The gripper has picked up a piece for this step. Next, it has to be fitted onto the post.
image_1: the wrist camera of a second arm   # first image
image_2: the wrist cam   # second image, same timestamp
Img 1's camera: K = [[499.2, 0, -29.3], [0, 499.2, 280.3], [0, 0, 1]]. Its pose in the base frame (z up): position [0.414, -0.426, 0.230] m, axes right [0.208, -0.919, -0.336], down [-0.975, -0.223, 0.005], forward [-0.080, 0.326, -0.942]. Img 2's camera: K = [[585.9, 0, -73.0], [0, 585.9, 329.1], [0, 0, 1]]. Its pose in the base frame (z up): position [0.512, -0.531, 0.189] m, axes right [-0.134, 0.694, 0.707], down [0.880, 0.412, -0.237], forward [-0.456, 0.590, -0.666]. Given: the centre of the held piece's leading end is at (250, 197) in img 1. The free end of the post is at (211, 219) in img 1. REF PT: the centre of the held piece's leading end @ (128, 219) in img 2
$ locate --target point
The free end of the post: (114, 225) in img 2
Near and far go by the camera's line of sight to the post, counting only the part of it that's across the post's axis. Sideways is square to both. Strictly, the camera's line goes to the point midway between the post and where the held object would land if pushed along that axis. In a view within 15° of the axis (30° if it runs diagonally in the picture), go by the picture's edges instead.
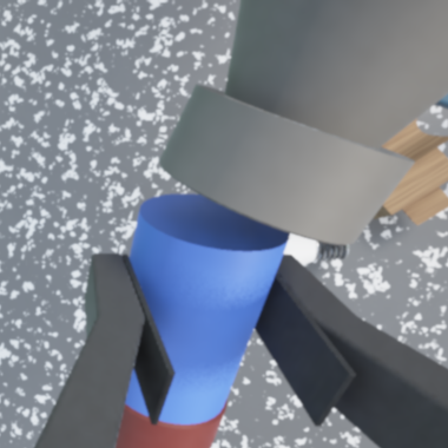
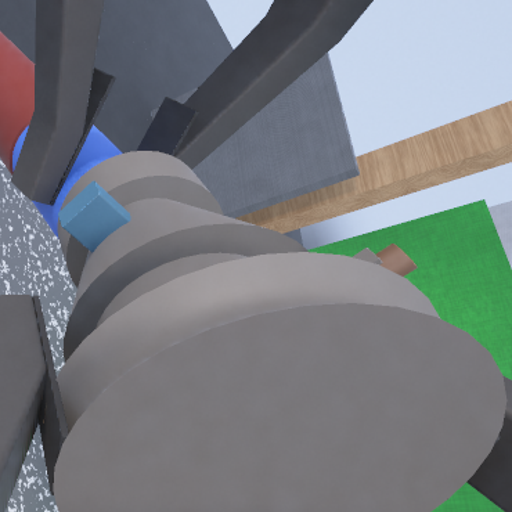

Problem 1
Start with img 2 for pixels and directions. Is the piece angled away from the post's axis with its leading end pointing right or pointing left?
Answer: right

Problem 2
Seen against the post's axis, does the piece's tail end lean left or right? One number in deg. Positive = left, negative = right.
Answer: 6.8

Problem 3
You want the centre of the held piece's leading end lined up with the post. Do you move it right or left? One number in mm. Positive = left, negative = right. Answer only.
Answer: 3.1

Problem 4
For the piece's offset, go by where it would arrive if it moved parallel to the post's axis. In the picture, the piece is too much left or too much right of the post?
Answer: Too much right

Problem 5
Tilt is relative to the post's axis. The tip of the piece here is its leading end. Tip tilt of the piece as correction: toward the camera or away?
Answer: As correction, the tip should be tilted 13.2° toward the camera.

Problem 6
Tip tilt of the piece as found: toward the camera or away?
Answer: As found, the tip is tilted 13.2° away from the camera.
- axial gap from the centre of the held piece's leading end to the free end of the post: 5.9 mm
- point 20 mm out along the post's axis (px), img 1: (248, 95)
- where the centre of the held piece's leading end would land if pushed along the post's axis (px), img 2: (116, 205)
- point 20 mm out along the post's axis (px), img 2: (158, 278)
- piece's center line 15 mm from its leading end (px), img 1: (309, 100)
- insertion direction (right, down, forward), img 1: [-0.02, 0.86, 0.52]
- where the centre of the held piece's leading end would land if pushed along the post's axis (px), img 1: (239, 231)

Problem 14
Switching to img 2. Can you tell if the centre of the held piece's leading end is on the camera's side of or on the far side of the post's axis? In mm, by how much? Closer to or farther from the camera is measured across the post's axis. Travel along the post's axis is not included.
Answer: 4.3 mm to the camera's side

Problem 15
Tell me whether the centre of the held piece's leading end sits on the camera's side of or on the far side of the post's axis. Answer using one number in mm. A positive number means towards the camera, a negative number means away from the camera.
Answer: 4.3
